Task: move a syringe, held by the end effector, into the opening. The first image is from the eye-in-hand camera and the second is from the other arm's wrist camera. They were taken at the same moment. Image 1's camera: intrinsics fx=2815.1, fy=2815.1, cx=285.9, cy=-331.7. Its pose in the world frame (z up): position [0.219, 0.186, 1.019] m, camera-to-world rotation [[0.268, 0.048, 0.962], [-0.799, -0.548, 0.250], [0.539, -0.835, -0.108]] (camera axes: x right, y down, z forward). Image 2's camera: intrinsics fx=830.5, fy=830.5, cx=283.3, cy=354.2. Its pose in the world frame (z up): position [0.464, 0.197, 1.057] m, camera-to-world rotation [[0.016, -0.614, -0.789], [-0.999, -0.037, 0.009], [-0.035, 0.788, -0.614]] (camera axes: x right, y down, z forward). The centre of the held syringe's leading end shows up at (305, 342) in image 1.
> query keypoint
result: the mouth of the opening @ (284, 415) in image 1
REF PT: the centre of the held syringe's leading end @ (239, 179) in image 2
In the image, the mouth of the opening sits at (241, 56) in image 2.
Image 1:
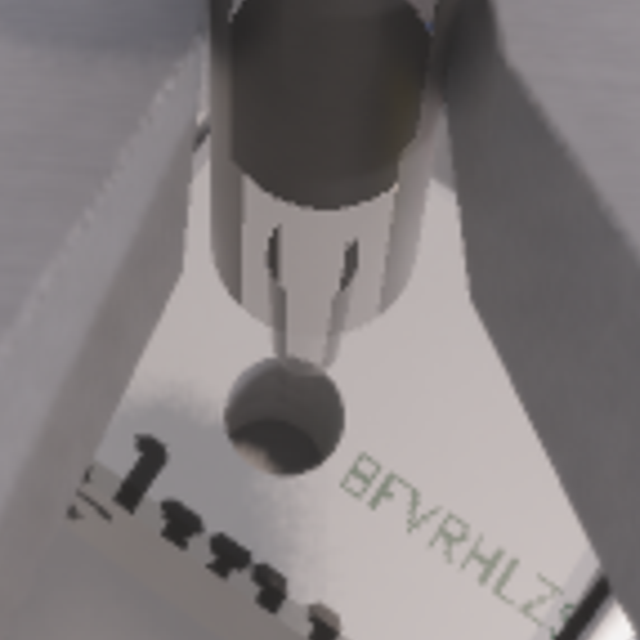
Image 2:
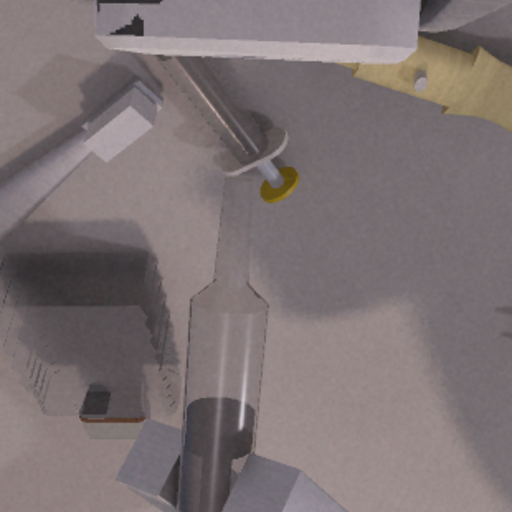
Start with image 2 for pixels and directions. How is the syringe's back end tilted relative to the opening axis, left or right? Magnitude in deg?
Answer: 3 deg left

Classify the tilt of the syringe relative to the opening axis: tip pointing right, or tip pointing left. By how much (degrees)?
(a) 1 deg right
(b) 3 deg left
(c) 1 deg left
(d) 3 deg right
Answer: d

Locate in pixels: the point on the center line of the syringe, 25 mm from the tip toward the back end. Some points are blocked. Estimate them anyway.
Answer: (226, 346)

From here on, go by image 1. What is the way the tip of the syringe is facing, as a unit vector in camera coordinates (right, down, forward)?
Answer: [-0.02, 0.53, 0.85]

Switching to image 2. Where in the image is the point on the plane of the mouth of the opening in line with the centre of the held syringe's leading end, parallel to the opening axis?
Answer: (242, 56)

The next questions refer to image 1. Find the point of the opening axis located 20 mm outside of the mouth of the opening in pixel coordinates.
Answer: (308, 321)

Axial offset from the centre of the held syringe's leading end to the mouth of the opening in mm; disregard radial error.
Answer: 16 mm

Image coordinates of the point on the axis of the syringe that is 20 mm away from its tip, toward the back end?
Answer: (315, 222)

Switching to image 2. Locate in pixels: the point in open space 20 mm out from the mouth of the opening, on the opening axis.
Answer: (237, 205)

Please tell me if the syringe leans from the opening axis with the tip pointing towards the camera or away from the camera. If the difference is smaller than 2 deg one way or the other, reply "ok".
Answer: ok

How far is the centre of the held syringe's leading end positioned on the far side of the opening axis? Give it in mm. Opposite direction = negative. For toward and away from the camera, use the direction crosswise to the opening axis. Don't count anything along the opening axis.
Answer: 0

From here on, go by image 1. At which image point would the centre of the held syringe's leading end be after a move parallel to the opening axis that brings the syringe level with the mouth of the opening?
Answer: (287, 417)

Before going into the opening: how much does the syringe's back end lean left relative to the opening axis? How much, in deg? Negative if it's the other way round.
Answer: 3
